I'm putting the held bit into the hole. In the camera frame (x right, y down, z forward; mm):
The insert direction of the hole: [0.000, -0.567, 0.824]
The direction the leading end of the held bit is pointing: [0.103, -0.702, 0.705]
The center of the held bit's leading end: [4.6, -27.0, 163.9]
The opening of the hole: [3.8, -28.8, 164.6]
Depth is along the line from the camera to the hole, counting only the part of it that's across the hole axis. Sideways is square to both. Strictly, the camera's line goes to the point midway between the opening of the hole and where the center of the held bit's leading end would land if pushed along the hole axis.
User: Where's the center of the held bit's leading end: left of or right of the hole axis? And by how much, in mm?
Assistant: Right, 1 mm
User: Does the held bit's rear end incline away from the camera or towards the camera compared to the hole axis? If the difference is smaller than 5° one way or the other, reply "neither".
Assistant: Away
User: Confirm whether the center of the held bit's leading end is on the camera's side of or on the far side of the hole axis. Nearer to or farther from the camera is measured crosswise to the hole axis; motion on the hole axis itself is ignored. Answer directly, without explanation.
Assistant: Far side
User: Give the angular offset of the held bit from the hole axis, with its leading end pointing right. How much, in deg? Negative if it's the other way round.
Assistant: 7
